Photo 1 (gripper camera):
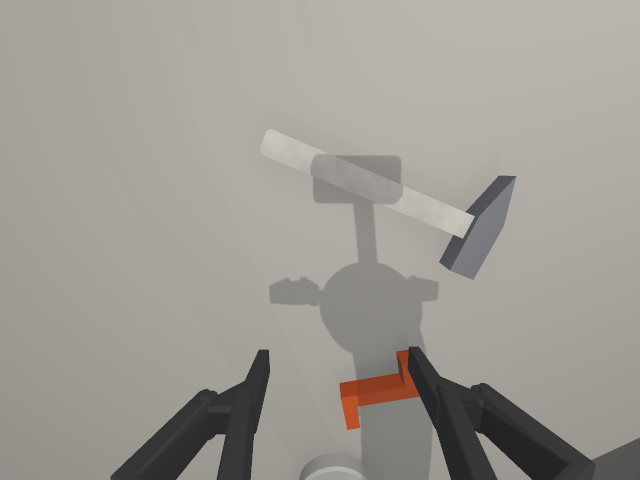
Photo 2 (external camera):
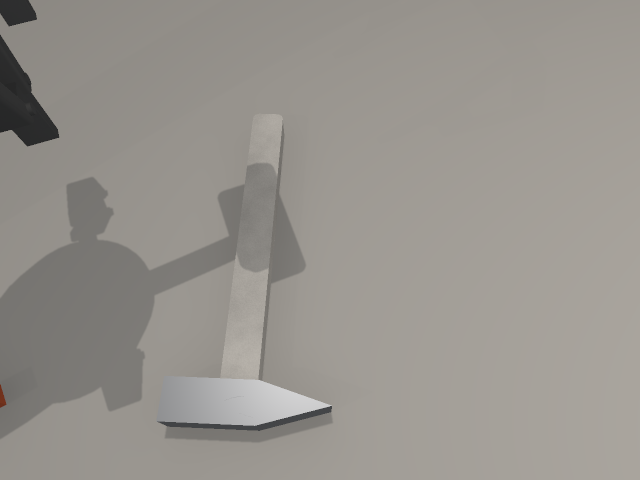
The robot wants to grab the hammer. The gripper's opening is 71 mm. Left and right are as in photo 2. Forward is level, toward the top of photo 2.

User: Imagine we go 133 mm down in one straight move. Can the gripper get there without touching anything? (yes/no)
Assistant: yes
